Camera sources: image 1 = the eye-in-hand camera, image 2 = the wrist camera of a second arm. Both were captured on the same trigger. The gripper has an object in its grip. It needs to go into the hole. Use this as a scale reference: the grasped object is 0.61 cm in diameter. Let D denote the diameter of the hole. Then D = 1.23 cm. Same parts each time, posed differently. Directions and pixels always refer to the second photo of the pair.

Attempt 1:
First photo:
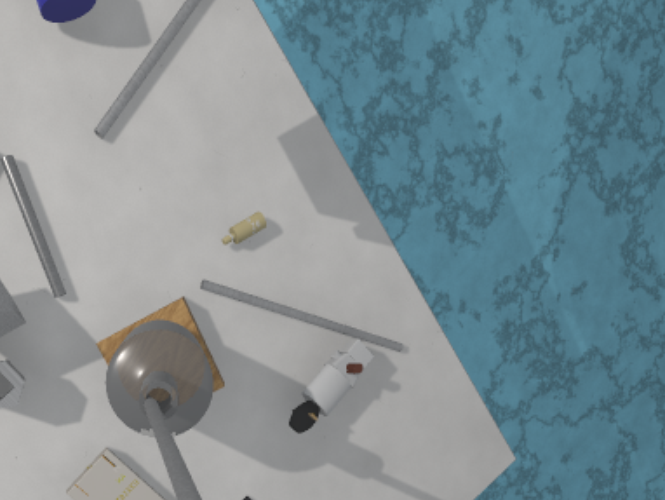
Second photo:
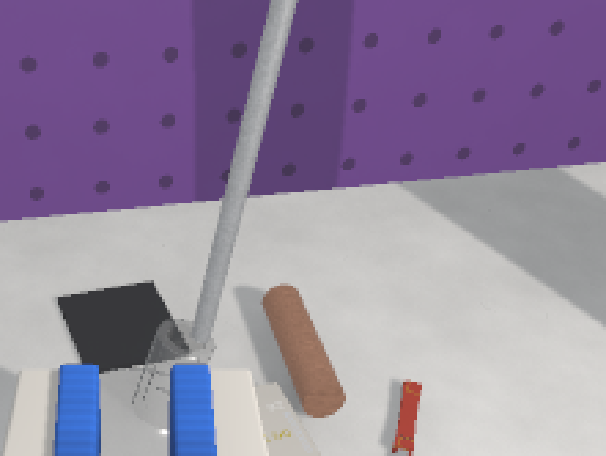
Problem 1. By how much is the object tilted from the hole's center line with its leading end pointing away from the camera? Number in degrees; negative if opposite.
-2

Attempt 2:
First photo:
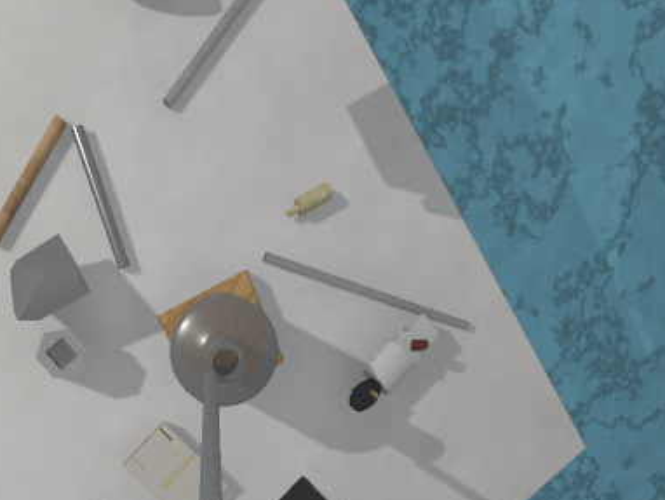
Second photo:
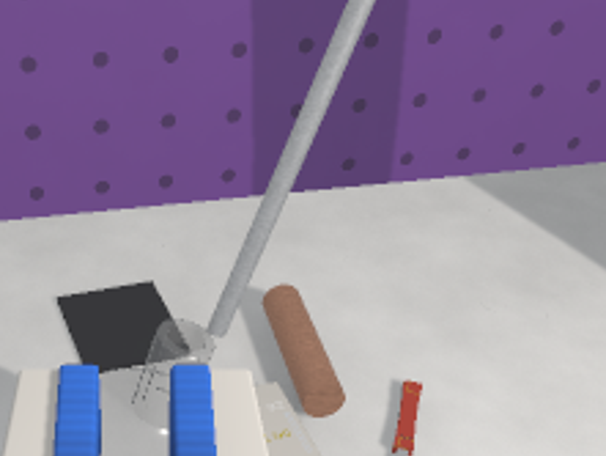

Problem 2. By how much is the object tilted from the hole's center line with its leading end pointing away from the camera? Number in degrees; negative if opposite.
-6

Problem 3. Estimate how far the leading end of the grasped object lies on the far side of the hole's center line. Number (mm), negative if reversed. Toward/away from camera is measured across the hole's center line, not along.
4.7

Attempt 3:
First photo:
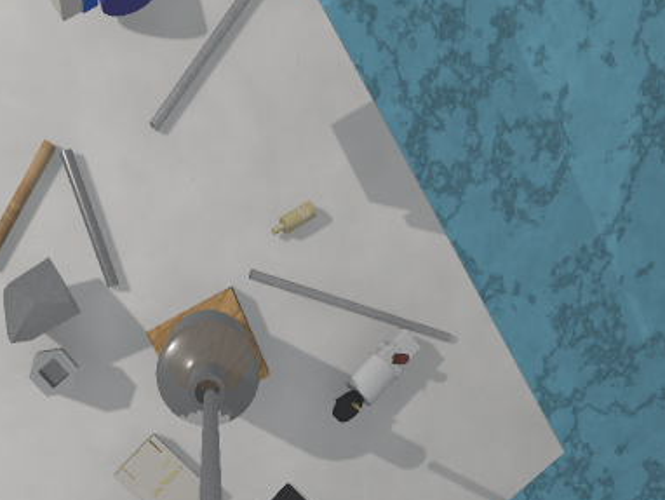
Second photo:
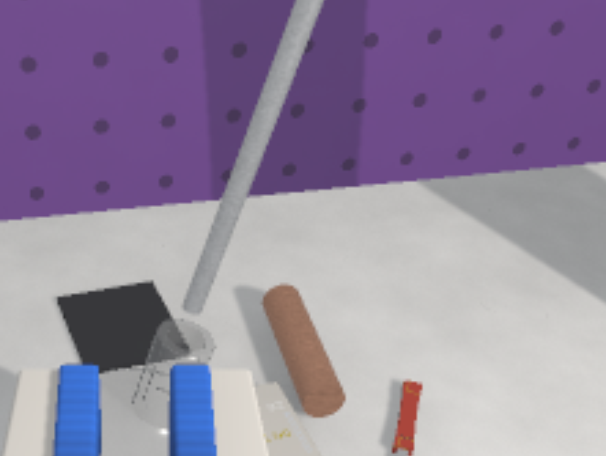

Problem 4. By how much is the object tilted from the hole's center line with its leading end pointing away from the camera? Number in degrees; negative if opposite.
0

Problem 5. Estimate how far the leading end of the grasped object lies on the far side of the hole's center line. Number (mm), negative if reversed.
-0.6

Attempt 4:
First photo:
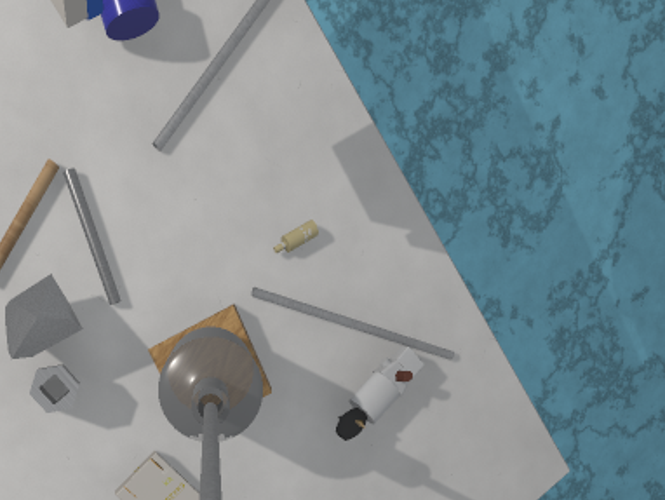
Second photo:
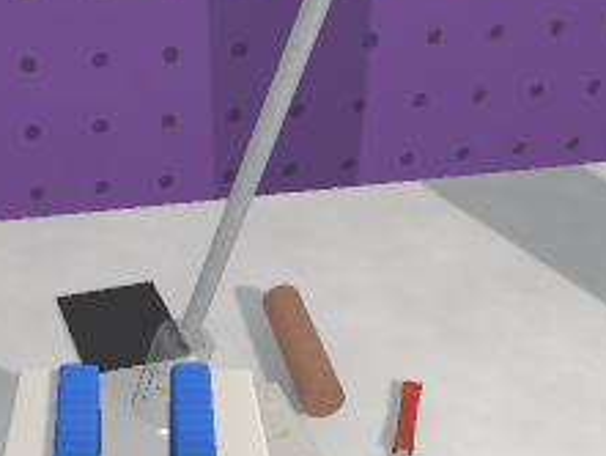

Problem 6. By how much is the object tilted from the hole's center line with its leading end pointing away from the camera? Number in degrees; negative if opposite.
0

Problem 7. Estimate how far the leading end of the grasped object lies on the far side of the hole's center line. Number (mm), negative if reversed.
0.0

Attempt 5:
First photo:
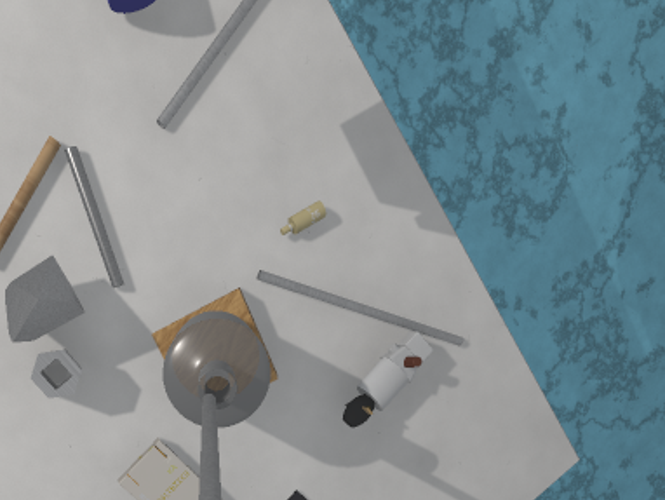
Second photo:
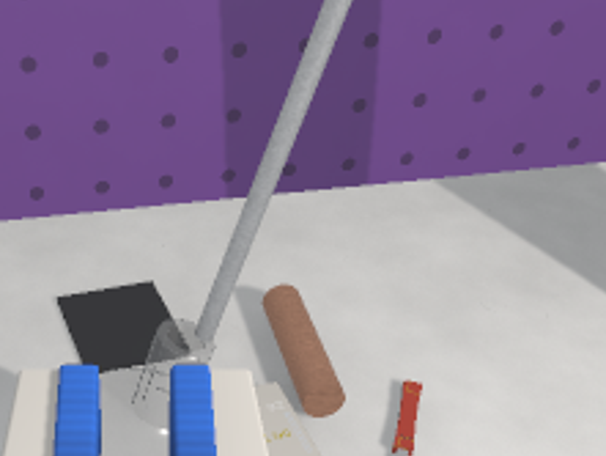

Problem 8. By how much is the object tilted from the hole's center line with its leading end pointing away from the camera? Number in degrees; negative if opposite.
-1

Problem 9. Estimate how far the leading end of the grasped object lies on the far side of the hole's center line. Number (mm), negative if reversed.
3.7

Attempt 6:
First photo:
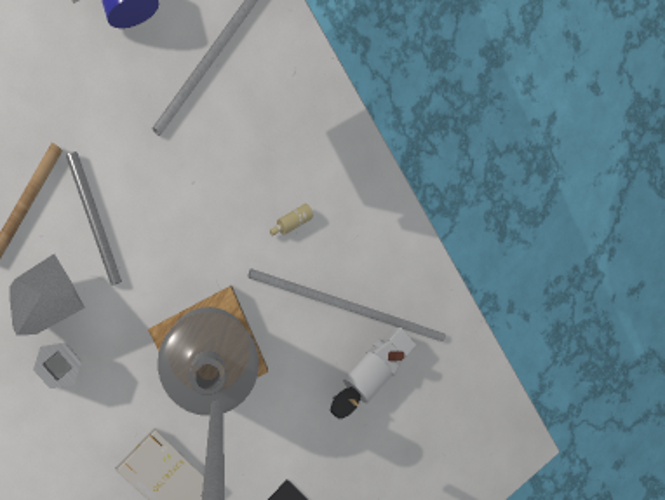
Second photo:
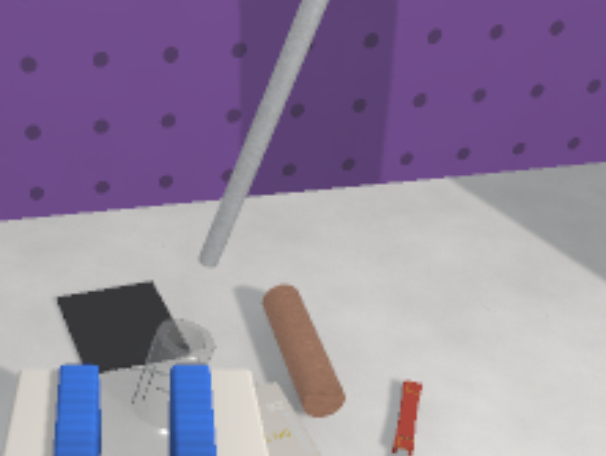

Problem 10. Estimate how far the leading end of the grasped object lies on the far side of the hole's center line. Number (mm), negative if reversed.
10.8
